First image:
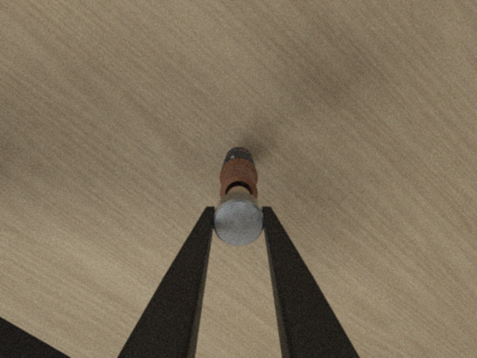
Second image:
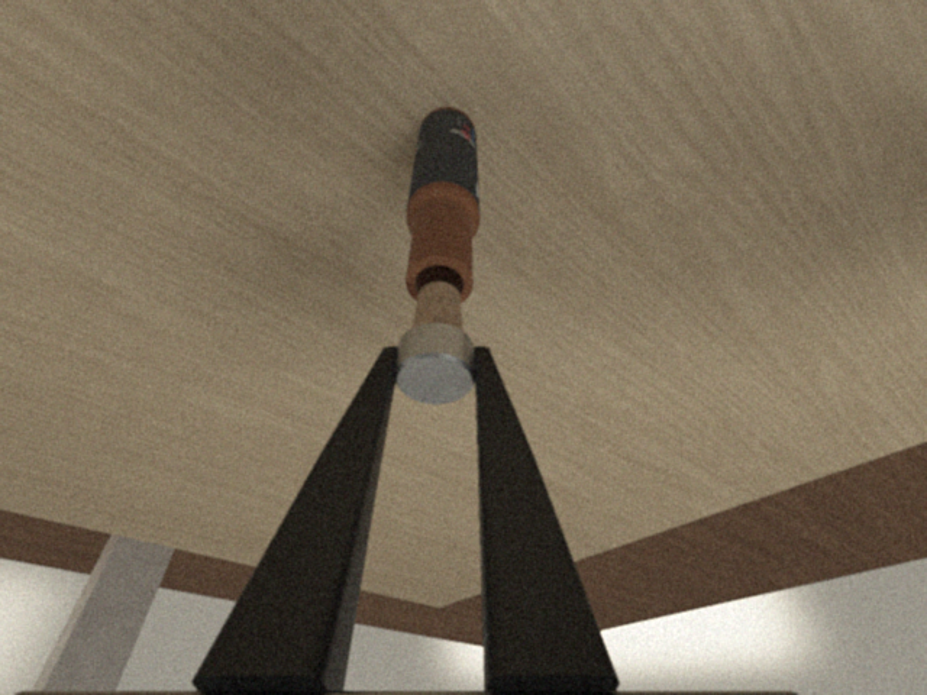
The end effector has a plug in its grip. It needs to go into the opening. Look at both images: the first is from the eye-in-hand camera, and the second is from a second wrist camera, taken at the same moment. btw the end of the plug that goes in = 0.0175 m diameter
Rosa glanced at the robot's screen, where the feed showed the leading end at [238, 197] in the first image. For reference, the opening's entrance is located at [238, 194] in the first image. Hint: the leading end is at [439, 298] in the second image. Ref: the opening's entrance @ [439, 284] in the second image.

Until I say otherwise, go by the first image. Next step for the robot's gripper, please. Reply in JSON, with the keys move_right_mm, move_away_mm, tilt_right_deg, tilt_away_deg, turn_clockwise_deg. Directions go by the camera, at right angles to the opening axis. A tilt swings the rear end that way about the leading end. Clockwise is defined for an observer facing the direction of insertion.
{"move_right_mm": 0.2, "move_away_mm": 0.1, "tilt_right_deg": 0, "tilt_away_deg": 0, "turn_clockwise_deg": 0}
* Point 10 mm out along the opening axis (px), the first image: [238, 199]
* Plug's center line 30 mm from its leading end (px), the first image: [238, 216]
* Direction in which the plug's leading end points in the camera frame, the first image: [0.00, -0.25, 0.97]
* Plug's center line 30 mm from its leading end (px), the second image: [435, 361]
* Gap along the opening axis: 7 mm
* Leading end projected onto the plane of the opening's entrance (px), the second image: [439, 285]
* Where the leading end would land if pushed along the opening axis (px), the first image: [238, 194]
